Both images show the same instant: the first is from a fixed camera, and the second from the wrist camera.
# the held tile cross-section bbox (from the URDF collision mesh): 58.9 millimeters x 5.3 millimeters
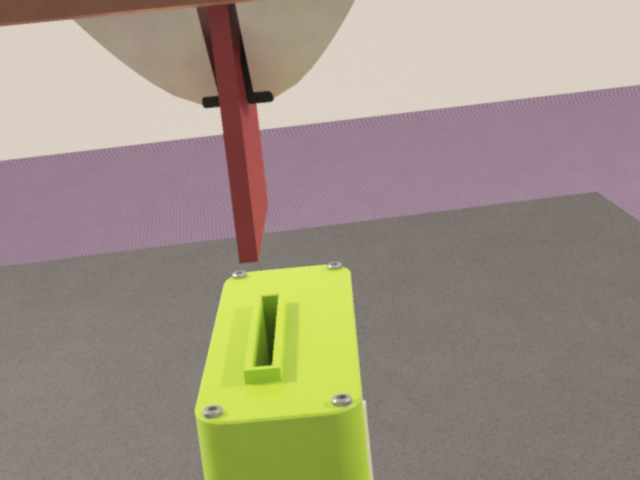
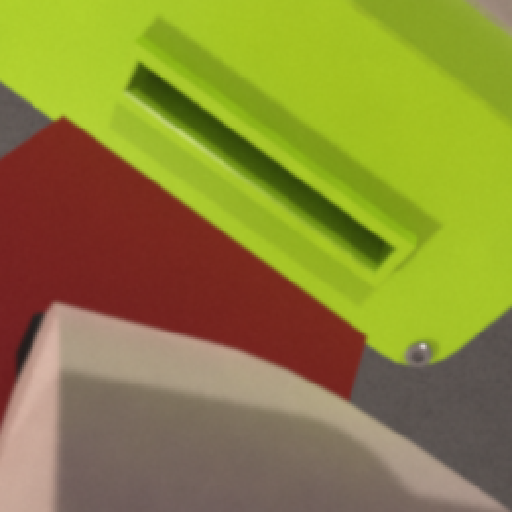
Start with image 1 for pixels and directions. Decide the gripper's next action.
It's lined up and straight, so push it straight in.
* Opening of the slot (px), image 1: [266, 327]
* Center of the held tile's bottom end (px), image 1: [255, 232]
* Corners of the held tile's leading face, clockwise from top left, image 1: [252, 206], [268, 205], [258, 262], [239, 263]
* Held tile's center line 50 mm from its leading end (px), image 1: [235, 67]
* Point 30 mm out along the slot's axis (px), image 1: [255, 235]
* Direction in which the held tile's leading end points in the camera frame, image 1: [0.10, 0.95, 0.29]
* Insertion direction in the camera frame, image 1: [0.10, 0.95, 0.29]
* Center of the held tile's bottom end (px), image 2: [210, 240]
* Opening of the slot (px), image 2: [260, 170]
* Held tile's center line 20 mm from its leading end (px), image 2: [167, 301]
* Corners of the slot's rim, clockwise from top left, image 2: [138, 61], [396, 249], [374, 272], [125, 91]
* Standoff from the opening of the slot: 30.9 mm
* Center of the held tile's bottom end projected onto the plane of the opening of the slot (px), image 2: [260, 170]
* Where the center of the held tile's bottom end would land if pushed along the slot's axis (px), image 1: [266, 327]
